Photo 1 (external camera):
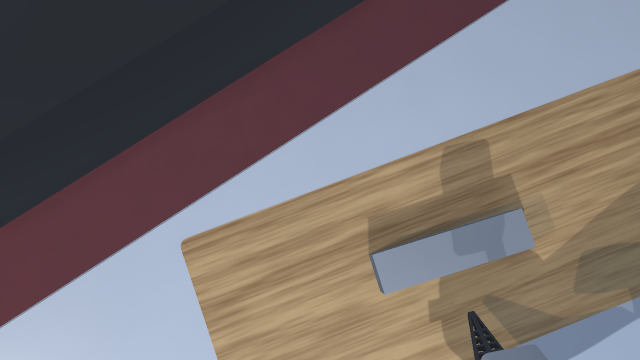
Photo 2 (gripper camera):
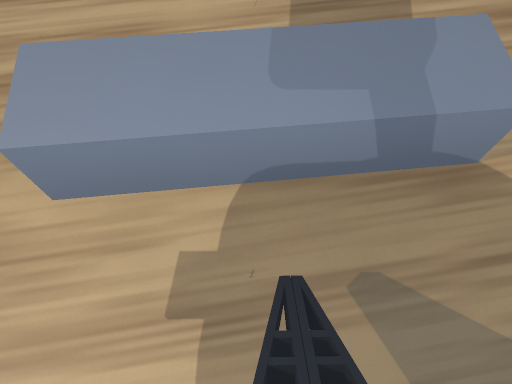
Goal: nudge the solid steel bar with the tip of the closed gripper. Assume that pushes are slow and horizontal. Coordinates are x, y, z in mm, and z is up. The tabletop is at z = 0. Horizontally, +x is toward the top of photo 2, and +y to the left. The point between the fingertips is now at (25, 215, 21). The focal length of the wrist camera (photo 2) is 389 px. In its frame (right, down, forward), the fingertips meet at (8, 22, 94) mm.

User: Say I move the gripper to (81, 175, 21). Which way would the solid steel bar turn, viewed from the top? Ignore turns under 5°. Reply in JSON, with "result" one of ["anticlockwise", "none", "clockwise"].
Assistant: {"result": "anticlockwise"}

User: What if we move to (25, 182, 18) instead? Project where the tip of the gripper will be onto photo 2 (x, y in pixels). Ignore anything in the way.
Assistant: (421, 287)

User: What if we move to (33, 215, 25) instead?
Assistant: (290, 248)

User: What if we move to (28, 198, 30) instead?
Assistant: (369, 262)

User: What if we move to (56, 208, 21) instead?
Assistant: (313, 170)
